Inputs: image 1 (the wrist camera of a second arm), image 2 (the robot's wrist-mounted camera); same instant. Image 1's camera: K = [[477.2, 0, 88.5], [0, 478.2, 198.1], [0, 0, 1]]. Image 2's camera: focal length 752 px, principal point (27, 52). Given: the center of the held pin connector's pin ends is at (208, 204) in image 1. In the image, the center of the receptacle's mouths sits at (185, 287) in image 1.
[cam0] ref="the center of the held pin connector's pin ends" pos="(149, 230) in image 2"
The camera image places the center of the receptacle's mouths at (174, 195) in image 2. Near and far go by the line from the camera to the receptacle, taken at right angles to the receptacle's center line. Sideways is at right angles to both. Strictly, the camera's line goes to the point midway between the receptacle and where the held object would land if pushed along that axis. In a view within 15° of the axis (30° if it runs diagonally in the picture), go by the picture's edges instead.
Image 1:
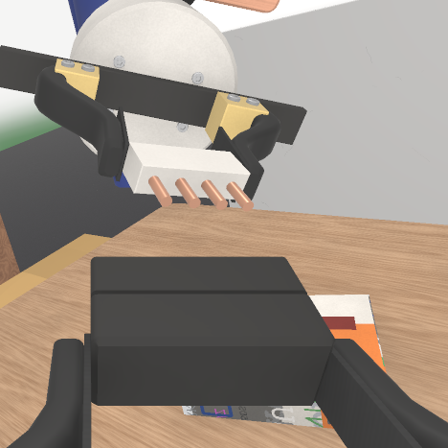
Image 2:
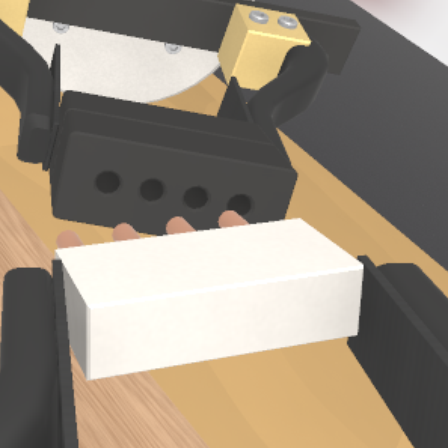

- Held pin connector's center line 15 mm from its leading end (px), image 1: (186, 174)
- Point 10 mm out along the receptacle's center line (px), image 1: (177, 260)
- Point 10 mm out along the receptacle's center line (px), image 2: (186, 223)
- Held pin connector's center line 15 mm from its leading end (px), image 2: (197, 284)
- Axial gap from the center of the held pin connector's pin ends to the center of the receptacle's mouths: 0.0262 m
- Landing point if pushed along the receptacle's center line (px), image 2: (125, 155)
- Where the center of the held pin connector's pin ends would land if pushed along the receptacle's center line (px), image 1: (235, 265)
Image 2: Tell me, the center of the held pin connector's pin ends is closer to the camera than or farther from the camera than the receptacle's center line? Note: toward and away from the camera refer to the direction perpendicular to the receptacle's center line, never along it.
Closer
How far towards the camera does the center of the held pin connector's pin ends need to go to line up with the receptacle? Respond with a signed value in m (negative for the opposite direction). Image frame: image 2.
-0.0104
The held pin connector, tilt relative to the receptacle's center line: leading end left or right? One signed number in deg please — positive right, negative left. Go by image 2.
-13
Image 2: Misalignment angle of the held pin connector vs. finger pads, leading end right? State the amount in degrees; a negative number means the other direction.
-13
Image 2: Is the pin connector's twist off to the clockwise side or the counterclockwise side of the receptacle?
counterclockwise
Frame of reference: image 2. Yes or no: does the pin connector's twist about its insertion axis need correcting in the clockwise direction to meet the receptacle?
Yes
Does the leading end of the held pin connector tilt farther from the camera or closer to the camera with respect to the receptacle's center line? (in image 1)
Farther
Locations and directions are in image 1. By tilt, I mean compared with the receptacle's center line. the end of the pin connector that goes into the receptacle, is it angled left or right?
right
